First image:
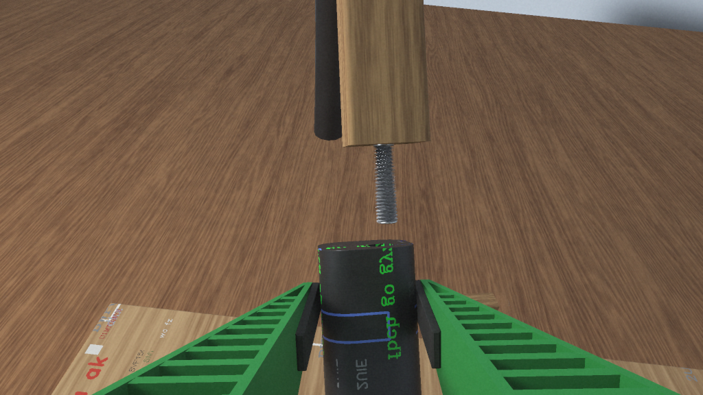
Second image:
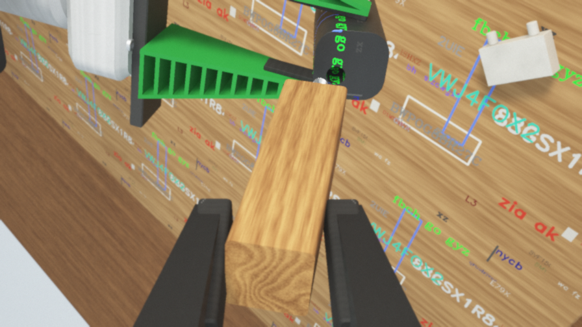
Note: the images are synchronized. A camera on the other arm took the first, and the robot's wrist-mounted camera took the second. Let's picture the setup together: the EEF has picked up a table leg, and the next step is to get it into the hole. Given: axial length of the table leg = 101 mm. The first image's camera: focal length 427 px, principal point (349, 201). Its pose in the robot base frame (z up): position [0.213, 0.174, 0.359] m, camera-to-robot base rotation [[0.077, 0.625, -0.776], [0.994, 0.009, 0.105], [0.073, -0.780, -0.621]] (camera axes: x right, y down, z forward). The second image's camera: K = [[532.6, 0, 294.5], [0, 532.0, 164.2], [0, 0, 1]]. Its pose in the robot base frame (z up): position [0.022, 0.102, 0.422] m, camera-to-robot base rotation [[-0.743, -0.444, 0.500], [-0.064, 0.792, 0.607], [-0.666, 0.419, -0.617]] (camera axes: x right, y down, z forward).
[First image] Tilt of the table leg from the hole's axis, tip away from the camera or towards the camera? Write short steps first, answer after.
Tip at (387, 222)
50 mm back along its center line: (378, 34)
If it were straight, that would be at (377, 41)
The difference has a component of 8.2 px towards the camera
At about 1.43 px/mm, that's 8.2 / 1.43 = 5.7 mm
Its tail end leans asin(5.7 / 50) = 7° that way, so its tip points away from the camera
So: Away
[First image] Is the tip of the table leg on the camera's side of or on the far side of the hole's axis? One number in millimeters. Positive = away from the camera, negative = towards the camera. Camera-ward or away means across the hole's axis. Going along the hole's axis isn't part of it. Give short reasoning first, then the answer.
The first image: tip at (387, 222), hole at (380, 245)
The second image: tip at (320, 85), hole at (335, 75)
Let g be the gap along the axis, d the offset away from the first image's camera, and s the offset to the right in the first image
s ≈ 2.4 mm
In the first image it looks 6.1 mm out along the axis: 1.0 g + 0.1 d = 6.1
In the second image it looks -6.0 mm across the axis (right is positive): 0.94 d - 0.34 s = -6.0
Solving: g = 6.7 mm, d = -5.5 mm
So: -5.5
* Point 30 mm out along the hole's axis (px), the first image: (374, 141)
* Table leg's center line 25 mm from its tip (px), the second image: (311, 115)
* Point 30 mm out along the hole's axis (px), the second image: (338, 113)
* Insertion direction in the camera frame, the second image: [0.04, -0.56, 0.83]
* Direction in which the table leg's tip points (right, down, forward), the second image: [0.15, -0.53, 0.83]
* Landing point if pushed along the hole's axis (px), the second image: (320, 77)
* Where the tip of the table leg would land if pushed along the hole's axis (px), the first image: (388, 246)
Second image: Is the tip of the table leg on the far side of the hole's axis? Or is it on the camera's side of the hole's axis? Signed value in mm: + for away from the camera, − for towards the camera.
0.6
